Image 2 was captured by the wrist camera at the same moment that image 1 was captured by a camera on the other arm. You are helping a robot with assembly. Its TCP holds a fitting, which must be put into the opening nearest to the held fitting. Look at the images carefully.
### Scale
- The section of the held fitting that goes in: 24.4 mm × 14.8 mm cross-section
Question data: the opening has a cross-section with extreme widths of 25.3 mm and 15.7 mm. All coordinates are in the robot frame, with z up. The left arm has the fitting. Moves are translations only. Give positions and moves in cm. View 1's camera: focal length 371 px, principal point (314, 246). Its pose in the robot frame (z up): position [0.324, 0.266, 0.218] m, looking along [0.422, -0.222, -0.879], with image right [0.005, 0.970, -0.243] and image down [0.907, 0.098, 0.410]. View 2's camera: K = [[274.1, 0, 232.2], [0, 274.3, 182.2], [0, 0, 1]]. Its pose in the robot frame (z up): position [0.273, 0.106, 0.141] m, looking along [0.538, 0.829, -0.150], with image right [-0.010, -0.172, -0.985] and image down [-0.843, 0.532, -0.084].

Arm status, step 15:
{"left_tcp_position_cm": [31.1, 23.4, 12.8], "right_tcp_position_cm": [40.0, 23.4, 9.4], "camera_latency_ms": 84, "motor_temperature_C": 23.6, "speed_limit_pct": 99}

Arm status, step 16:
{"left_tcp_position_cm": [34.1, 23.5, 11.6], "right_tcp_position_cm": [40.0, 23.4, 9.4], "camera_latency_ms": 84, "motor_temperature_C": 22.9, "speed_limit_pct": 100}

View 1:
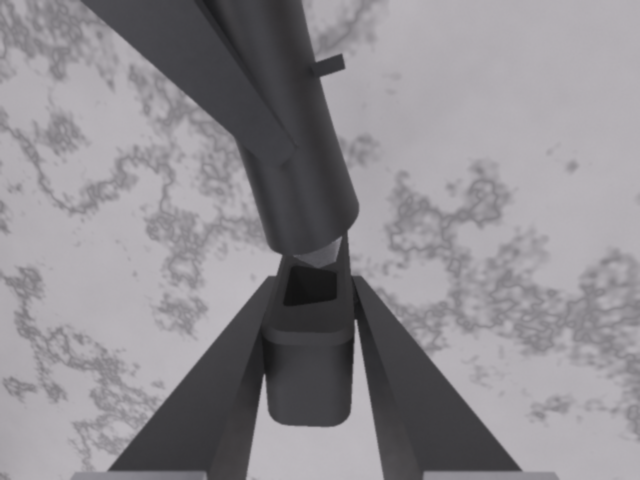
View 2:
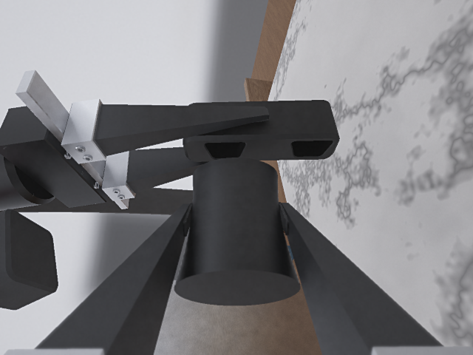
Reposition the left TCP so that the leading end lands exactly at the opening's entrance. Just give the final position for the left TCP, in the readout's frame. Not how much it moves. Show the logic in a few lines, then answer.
Now at [34.1, 23.5, 11.6]
Move by [0.6, -0.3, 0.6]
x: 34.1 + 0.6 = 34.7
y: 23.5 - 0.3 = 23.2
z: 11.6 + 0.6 = 12.2
Answer: [34.7, 23.2, 12.2]
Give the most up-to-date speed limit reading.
100%
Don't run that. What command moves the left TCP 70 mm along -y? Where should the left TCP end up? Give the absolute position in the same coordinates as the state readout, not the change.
[34.1, 16.5, 11.6]
